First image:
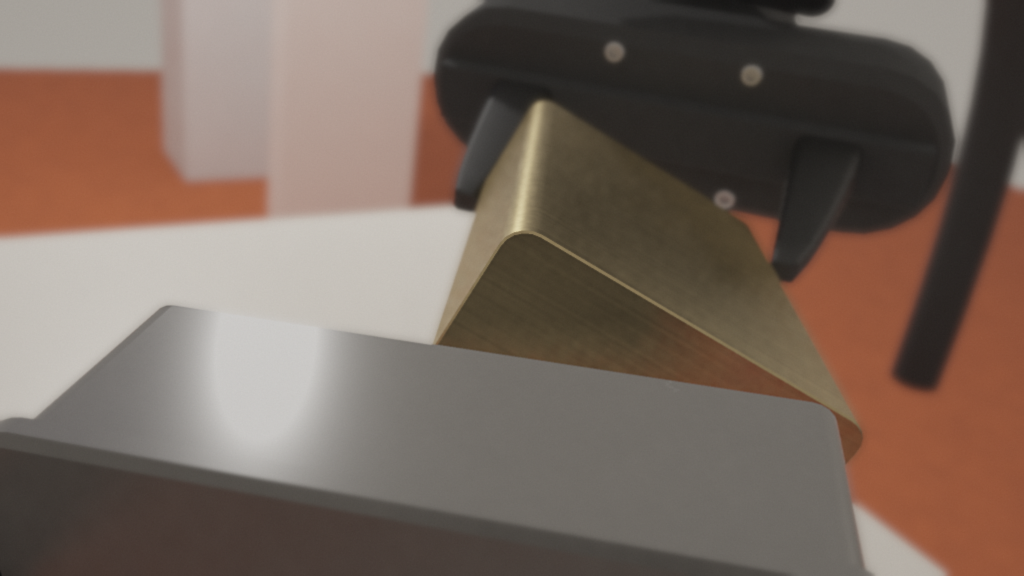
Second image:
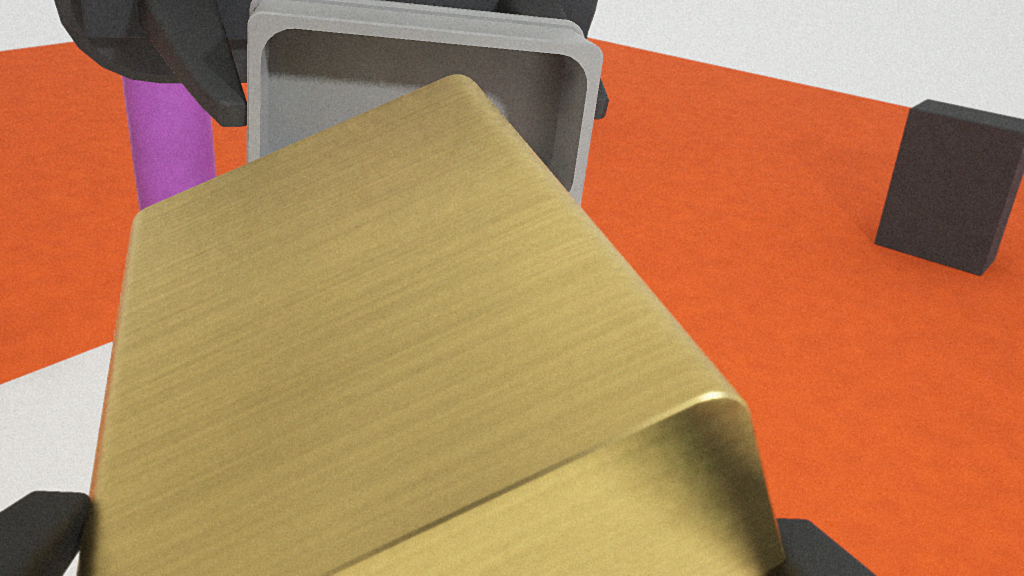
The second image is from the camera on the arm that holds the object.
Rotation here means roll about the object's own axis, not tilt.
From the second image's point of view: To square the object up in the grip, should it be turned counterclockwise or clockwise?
Clockwise

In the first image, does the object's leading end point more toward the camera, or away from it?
Toward

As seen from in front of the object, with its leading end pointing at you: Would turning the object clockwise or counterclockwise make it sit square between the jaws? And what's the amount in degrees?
Counterclockwise, 24°
